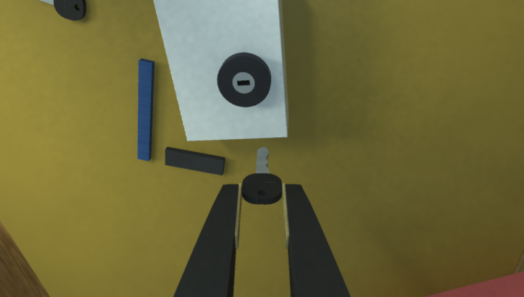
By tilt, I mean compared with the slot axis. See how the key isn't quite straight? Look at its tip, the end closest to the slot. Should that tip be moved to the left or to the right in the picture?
Right
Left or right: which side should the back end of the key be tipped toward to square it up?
Left
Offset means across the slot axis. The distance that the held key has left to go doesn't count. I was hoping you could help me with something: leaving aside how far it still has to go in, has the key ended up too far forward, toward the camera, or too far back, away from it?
back
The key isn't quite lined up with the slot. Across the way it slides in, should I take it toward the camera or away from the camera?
toward
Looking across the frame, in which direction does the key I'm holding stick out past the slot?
To the right.
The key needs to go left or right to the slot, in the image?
Left
